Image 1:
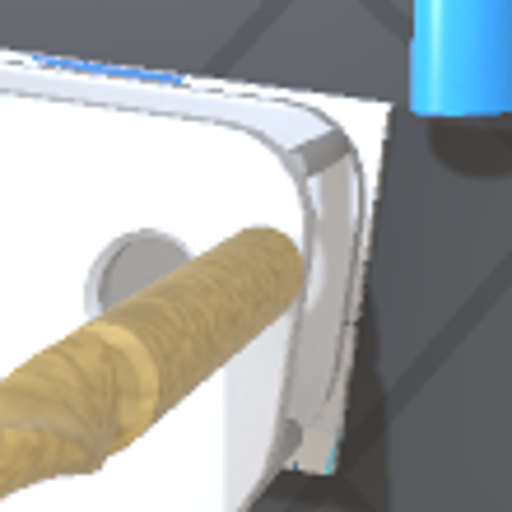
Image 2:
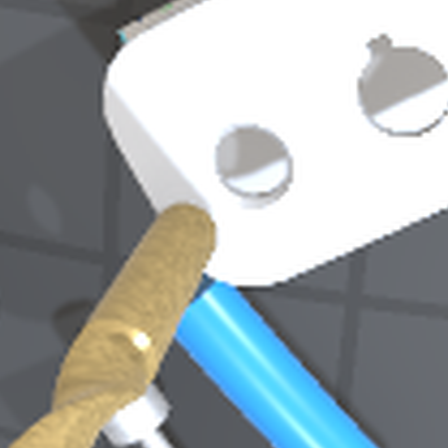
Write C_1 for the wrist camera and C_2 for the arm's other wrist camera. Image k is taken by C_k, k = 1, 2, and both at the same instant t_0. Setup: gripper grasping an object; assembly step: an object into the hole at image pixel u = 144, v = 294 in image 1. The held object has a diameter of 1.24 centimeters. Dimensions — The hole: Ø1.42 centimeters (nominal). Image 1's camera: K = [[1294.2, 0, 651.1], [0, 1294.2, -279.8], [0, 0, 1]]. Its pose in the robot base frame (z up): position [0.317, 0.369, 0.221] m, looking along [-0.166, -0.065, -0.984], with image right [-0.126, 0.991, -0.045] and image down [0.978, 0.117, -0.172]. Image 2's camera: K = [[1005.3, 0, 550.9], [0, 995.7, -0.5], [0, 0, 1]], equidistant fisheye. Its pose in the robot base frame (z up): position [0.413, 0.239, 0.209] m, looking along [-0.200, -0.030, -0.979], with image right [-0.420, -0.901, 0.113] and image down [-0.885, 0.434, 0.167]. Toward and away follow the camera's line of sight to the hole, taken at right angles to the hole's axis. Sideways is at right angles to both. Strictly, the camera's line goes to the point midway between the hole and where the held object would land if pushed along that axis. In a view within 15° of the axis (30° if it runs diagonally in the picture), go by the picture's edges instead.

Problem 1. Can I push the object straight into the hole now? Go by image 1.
No. Move the object 17 mm to the left and 4 mm toward the bottom of the picture. Then guide it straight in.

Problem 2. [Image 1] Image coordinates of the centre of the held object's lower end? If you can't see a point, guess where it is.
[261, 271]

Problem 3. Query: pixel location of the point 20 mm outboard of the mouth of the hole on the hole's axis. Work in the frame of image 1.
[73, 337]

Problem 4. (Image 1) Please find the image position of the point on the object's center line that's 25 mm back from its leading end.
[188, 324]

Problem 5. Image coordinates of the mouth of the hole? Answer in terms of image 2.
[248, 166]

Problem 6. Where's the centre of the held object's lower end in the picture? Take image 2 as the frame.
[187, 231]

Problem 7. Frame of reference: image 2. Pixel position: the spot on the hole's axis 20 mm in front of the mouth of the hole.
[227, 205]

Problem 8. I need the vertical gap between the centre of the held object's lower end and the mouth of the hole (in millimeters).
2

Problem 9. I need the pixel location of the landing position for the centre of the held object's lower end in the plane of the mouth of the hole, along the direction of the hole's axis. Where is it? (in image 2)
[190, 226]

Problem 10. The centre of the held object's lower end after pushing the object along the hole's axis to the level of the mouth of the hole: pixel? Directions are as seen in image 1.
[267, 267]
